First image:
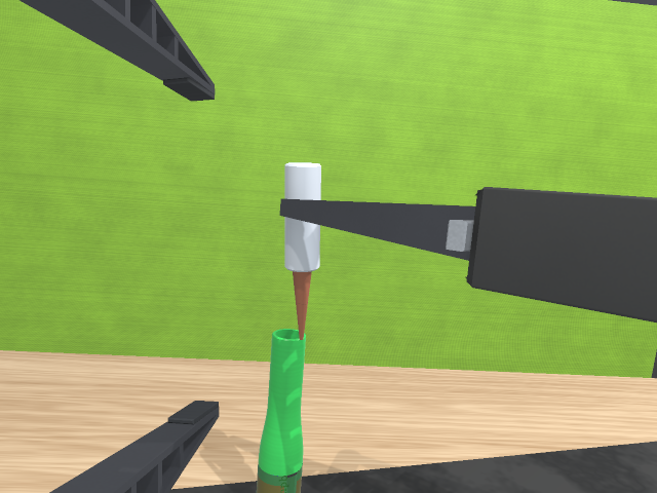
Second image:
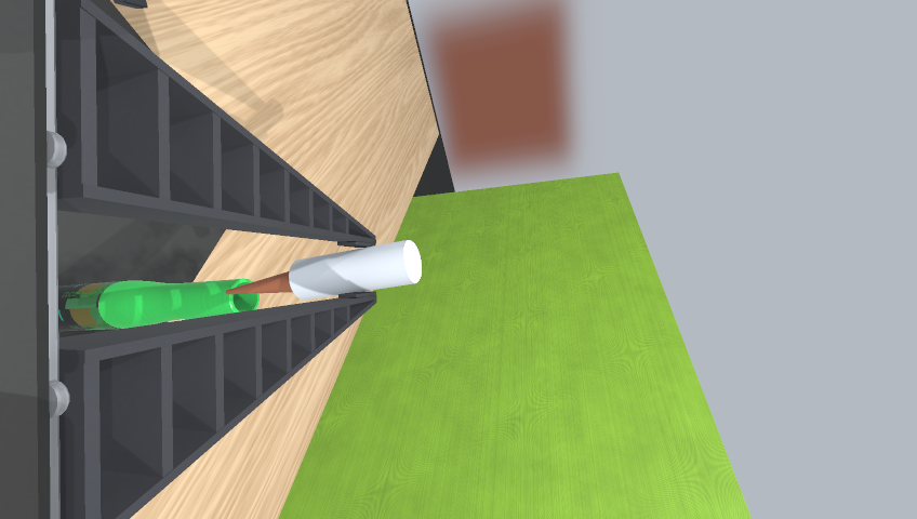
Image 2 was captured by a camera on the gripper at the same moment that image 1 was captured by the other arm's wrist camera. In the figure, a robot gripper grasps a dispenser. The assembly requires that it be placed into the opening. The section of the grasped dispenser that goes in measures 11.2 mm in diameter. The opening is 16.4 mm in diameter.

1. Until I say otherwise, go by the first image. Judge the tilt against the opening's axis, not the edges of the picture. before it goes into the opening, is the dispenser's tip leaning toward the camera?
no

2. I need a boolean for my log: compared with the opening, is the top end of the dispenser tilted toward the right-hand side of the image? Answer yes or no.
no

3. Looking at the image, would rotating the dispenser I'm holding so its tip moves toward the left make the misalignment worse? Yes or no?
No

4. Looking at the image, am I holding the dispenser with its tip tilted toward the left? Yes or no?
No

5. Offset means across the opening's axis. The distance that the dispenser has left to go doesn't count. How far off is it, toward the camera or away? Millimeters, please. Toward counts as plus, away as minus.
+11 mm

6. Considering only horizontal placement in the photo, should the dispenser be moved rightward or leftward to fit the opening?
It should be moved leftward.

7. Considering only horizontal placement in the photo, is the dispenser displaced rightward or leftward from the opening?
It's displaced rightward.
